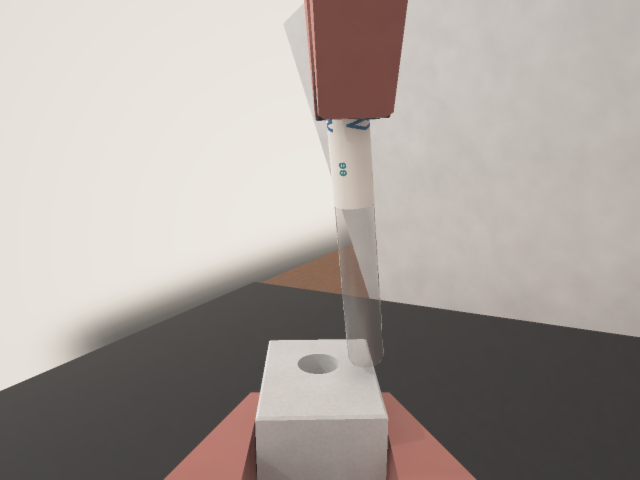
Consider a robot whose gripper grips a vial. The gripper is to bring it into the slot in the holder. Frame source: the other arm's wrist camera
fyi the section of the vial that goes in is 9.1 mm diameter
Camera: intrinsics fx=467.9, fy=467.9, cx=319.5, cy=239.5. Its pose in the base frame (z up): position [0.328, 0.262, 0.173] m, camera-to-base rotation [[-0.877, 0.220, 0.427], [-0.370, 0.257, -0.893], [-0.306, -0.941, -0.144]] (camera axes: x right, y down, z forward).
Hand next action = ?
Swing the vial's rear end 5° right and 6° away from the camera, pivoting on its tip. Shift the vial 12.3 mm left and 2.8 mm away from the camera. Then slide it straight in.
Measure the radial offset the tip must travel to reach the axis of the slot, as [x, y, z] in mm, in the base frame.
[11.9, 1.4, 4.0]
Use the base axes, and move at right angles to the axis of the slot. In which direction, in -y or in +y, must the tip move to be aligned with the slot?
+y
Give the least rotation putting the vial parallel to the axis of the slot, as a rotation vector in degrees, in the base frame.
[7, -3, 2]
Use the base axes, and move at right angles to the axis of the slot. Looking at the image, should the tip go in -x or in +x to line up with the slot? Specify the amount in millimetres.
+x, 11.9 mm
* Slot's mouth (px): (318, 363)
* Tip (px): (365, 358)
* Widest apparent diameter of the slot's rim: 41 px
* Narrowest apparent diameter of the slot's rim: 20 px
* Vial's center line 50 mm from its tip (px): (351, 163)
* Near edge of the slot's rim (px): (317, 374)
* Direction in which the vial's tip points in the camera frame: [0.10, 0.94, 0.33]
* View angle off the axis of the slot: 62°
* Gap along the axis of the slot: 3.3 mm
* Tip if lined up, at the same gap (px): (318, 351)
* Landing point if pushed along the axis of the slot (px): (365, 369)
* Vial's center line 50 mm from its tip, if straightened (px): (370, 159)
